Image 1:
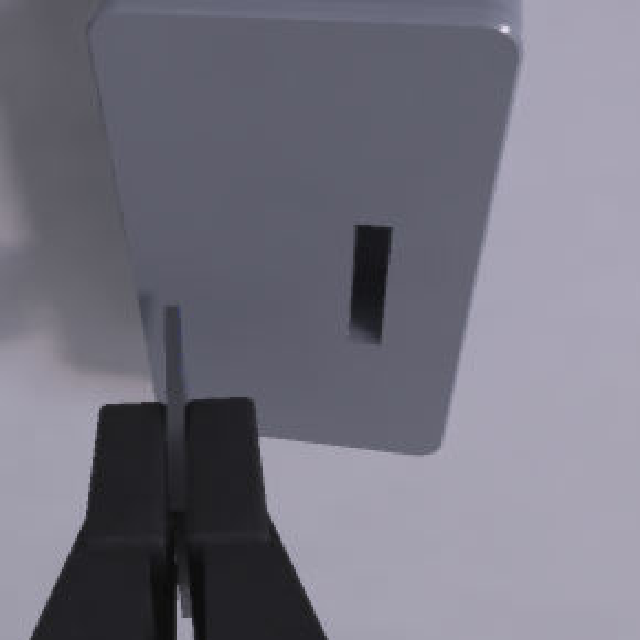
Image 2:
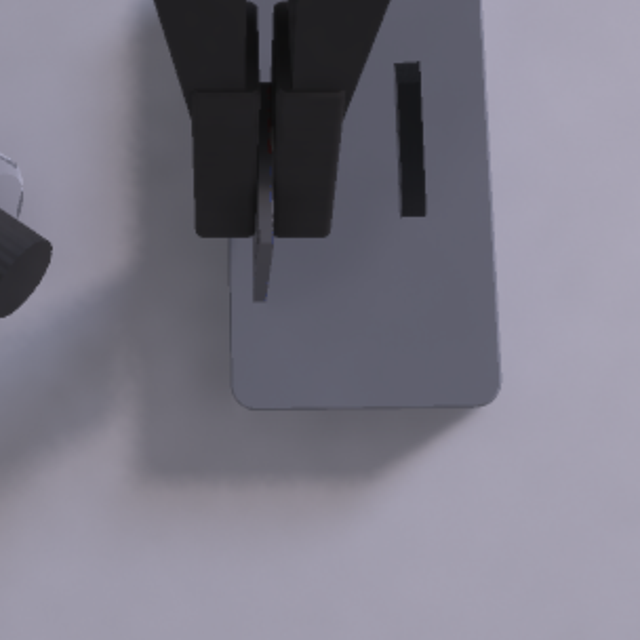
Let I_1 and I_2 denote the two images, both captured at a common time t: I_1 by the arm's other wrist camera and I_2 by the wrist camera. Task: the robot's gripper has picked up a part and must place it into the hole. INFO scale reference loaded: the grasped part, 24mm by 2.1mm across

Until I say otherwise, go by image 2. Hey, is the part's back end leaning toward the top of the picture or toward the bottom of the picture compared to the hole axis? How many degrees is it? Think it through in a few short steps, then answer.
Leading end at (258, 231)
30 mm back along its center line: (264, 166)
If it were straight, that would be at (222, 200)
The difference has a component of 33.9 px toward the top of the picture
At about 7.09 px/mm, that's 33.9 / 7.09 = 4.8 mm
Its back end leans asin(4.8 / 30) = 9° that way, so its leading end points toward the bottom of the picture
Answer: up, 9°
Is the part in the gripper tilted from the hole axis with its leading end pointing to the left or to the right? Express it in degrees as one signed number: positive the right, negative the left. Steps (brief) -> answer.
Leading end at (258, 231)
30 mm back along its center line: (264, 166)
If it were straight, that would be at (222, 200)
The difference has a component of 41.2 px to the right
At about 7.1 px/mm, that's 41.2 / 7.1 = 5.8 mm
Its back end leans asin(5.8 / 30) = 11° that way, so its leading end points to the left
Answer: -11
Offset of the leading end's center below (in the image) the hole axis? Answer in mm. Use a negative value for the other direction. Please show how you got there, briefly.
Leading end at (258, 231), hole at (409, 138)
Gap along the axis ≈ 5.0 mm
Pushed straight in, it lands at (263, 235)
Its miss has a component of 91.8 px toward the bottom of the picture
Scale that way ≈ 5.88 px/mm
Offset = 91.8 / 5.88 = 15.6 mm
Answer: 15.6
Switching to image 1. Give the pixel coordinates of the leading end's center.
(178, 363)
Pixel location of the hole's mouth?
(368, 288)
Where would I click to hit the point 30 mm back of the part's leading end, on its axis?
(184, 553)
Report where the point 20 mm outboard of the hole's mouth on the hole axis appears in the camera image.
(356, 428)
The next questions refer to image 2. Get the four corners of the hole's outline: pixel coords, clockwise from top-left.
(393, 63), (420, 61), (426, 216), (399, 217)
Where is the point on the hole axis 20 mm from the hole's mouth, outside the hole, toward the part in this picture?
(404, 108)
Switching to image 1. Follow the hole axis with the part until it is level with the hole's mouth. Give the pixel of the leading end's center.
(183, 333)
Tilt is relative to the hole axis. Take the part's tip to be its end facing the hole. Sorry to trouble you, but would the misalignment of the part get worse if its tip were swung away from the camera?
Yes
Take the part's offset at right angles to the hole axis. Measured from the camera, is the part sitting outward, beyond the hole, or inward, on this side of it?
Outward
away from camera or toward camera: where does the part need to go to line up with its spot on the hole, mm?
toward camera, 17.4 mm
